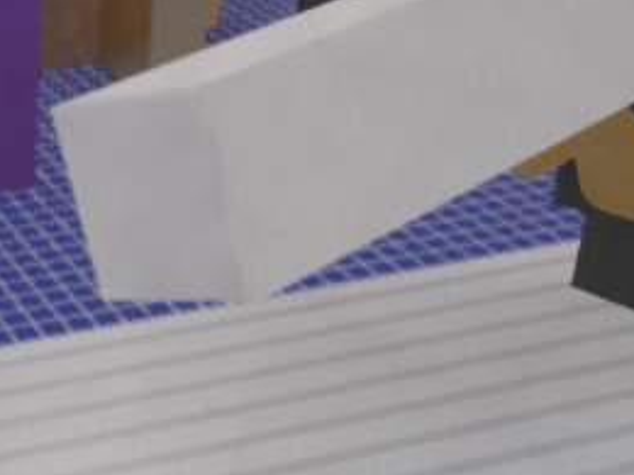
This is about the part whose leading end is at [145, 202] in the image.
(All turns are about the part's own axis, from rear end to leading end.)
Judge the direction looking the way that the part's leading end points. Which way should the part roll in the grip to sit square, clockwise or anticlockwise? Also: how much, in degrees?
Anticlockwise, 23°
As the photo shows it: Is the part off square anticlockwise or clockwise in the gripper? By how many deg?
Anticlockwise, 23°
